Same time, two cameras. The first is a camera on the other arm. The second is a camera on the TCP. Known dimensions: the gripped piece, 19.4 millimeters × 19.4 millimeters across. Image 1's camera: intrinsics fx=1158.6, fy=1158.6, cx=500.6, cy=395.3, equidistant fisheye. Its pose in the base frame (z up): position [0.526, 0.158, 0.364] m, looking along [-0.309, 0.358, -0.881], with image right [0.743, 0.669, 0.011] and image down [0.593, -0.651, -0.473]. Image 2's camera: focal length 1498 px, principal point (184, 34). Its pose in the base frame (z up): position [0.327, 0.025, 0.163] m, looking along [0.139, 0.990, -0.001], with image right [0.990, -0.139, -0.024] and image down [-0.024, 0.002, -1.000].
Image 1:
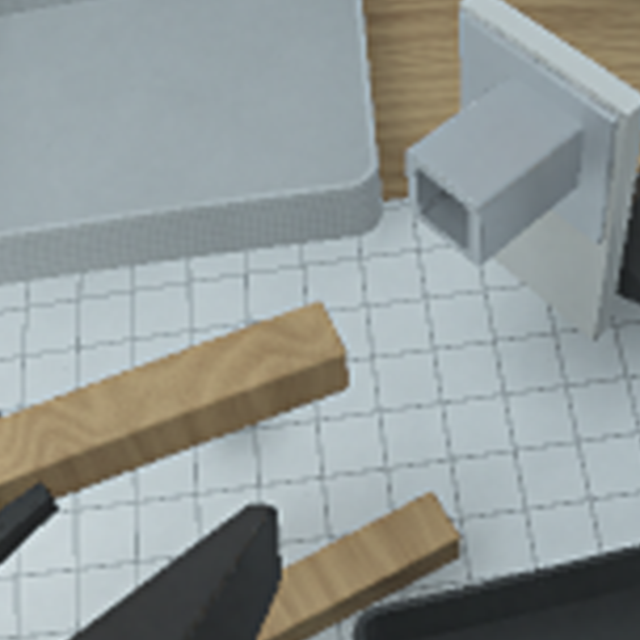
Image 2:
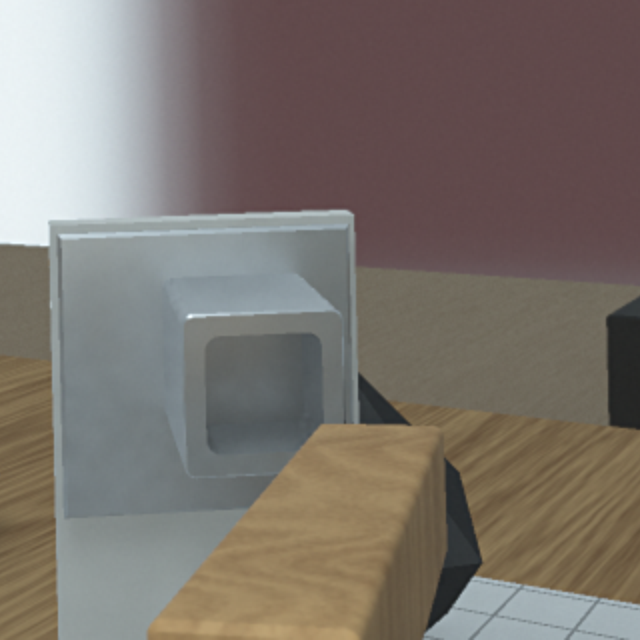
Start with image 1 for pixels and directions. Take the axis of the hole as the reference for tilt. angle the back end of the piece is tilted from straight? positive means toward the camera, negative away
-5°
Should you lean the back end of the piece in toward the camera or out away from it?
toward
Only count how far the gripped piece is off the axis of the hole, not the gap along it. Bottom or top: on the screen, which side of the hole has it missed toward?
bottom
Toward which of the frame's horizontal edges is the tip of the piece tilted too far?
Toward the bottom edge
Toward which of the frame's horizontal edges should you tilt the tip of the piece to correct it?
Toward the top edge
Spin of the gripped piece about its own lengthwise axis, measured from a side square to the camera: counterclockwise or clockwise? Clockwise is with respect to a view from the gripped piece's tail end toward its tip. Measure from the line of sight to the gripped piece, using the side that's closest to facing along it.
counterclockwise
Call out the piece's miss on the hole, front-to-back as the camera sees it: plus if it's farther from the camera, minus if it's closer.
-2.4 mm
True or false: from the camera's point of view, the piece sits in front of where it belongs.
True
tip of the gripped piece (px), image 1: (336, 344)
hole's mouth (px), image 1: (442, 210)
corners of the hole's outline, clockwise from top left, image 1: (414, 165), (469, 208), (470, 254), (418, 212)
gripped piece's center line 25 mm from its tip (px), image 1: (250, 375)
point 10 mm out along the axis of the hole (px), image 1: (417, 230)
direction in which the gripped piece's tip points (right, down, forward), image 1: [0.89, -0.35, 0.29]
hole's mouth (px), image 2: (264, 393)
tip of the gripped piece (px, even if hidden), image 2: (381, 488)
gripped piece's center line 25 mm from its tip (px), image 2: (361, 527)
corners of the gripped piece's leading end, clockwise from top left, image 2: (323, 428), (438, 431), (441, 549), (326, 544)
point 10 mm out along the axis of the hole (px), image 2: (273, 406)
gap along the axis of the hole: 50.9 mm
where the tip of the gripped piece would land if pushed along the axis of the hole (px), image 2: (319, 406)
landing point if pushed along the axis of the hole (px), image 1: (468, 236)
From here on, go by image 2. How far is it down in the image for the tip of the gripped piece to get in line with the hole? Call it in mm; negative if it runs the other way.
-2.7
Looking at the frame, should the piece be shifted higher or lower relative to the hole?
Higher
